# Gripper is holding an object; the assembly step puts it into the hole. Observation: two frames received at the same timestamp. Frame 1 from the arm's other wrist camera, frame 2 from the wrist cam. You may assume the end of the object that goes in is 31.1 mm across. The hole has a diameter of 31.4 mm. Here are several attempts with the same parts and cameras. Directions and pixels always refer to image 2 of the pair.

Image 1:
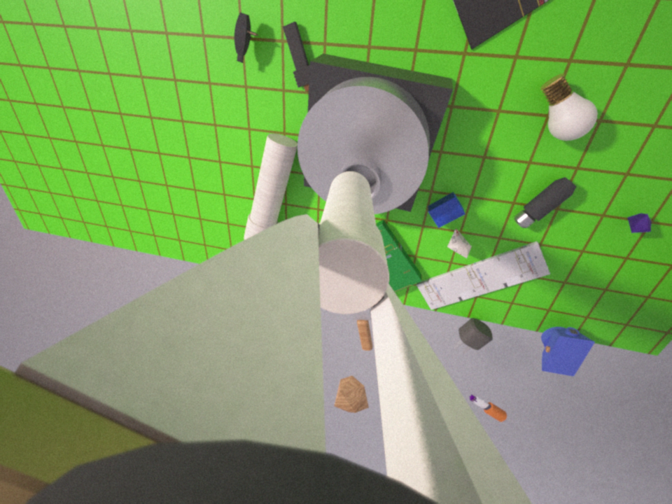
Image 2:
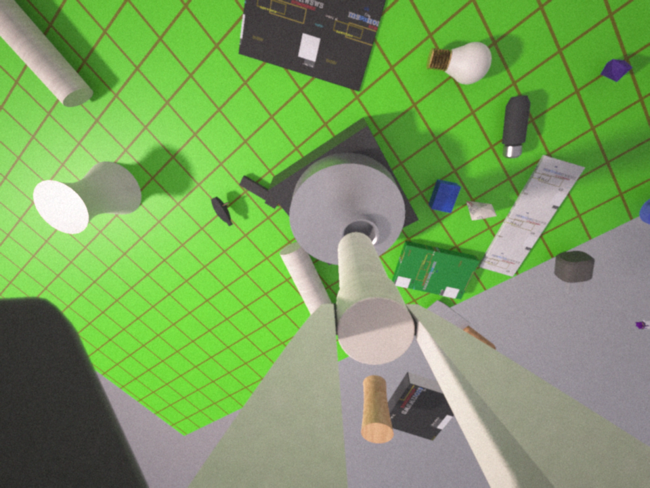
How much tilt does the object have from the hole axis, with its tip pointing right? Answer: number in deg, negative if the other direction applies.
-2
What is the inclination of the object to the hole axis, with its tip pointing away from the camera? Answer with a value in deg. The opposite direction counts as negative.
18
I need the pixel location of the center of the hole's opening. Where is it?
(359, 236)
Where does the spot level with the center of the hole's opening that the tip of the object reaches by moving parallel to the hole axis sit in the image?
(353, 228)
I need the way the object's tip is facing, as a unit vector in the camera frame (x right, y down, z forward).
[0.03, -0.28, 0.96]

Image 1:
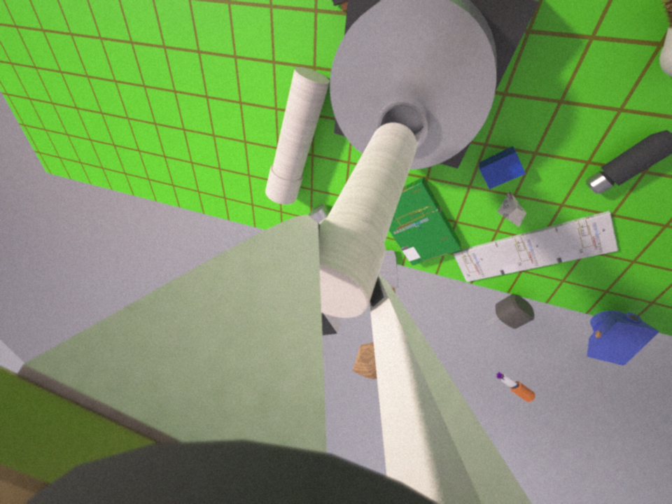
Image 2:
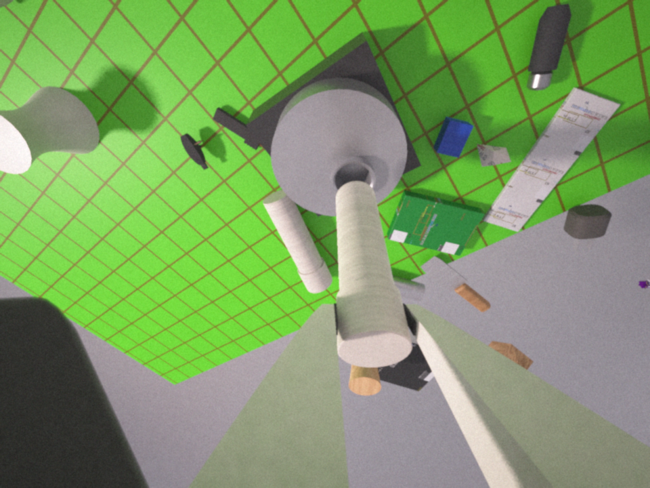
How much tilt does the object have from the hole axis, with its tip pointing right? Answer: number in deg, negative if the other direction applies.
0
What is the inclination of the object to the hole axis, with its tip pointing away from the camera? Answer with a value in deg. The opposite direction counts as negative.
0
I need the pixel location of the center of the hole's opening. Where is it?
(353, 181)
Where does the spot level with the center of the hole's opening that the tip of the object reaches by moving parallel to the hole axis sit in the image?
(353, 181)
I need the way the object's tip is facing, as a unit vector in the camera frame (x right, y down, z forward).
[0.00, -0.68, 0.73]

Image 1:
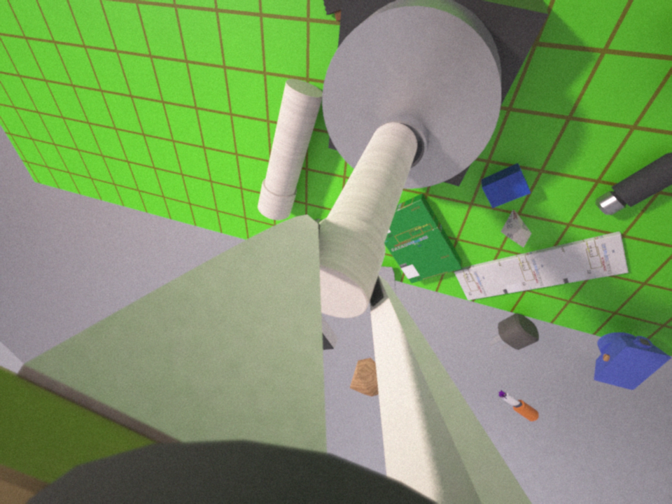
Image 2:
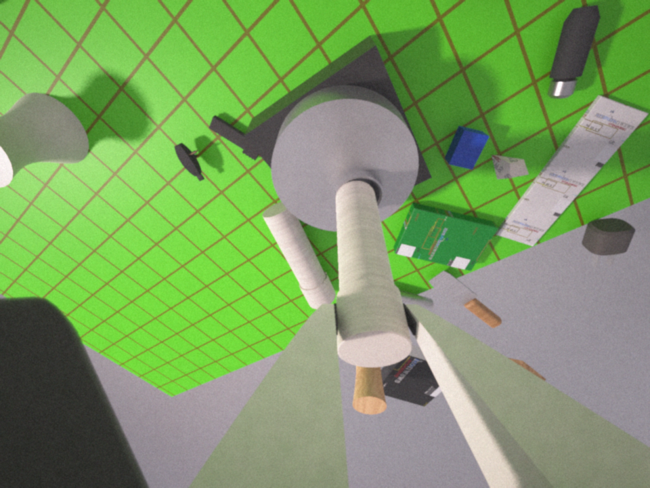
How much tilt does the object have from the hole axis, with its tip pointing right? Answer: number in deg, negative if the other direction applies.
0
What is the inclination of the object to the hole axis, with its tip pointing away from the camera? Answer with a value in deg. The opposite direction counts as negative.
0
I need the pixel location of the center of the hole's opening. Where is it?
(360, 197)
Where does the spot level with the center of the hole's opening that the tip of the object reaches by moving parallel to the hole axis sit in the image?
(355, 197)
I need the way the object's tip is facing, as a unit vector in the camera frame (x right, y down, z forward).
[0.00, -0.68, 0.73]
